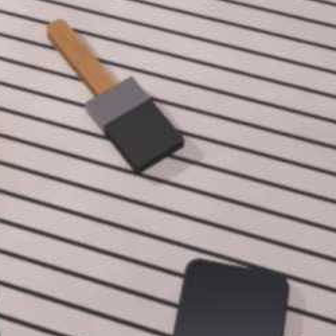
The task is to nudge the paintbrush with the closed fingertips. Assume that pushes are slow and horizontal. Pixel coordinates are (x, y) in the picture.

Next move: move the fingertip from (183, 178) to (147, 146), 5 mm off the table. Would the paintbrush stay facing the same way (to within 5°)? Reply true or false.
true
